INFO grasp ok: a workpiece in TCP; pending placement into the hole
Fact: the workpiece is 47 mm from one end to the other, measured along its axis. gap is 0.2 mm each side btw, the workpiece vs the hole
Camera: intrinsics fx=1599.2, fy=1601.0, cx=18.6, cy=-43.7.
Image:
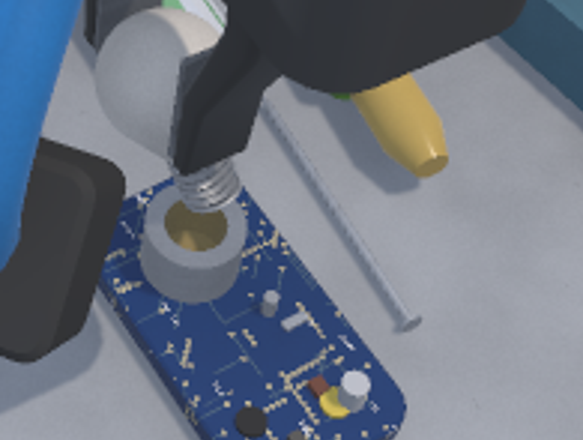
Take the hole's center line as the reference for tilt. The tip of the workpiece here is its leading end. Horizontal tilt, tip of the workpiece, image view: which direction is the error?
Right
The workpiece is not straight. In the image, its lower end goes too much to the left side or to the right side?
right
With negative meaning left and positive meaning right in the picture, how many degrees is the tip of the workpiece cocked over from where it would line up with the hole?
28°
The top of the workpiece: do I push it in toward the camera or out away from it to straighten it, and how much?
In toward the camera, 19 degrees
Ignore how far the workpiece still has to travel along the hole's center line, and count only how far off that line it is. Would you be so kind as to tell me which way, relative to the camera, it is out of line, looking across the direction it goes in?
Away from the camera
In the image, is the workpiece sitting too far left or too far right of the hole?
Right
